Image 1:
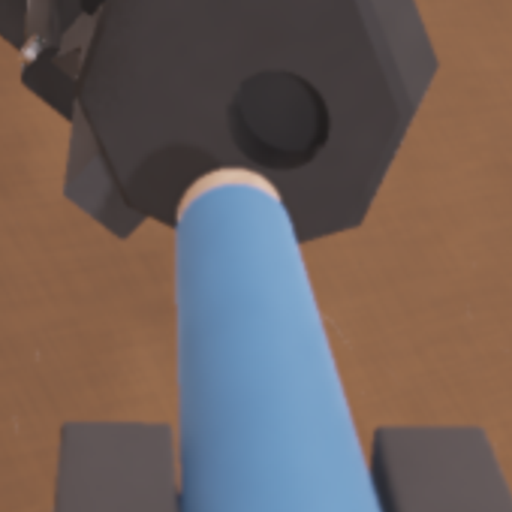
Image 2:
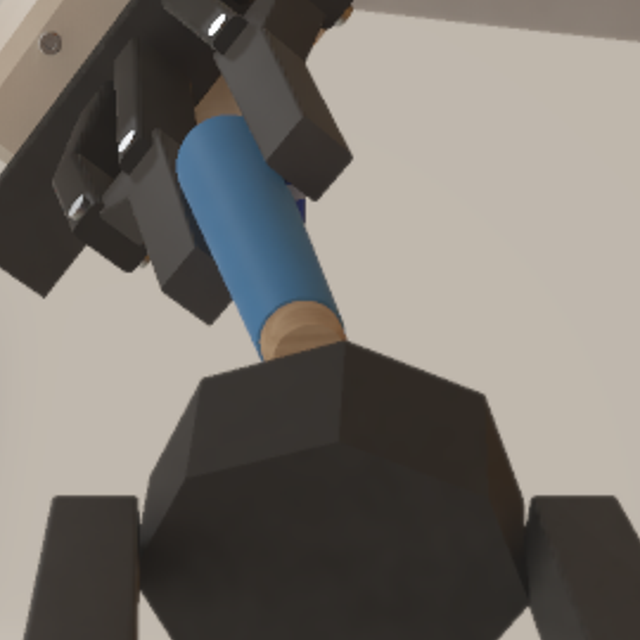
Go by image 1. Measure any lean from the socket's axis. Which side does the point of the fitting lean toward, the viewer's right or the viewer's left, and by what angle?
The viewer's left, 19°

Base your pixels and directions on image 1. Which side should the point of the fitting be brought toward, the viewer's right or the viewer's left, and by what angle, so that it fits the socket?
The viewer's right, 19°

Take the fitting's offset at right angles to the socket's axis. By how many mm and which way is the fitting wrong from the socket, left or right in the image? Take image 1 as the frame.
1.5 mm right

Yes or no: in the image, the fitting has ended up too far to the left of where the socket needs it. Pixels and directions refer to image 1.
No

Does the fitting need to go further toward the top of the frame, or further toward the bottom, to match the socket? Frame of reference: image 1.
Further toward the bottom
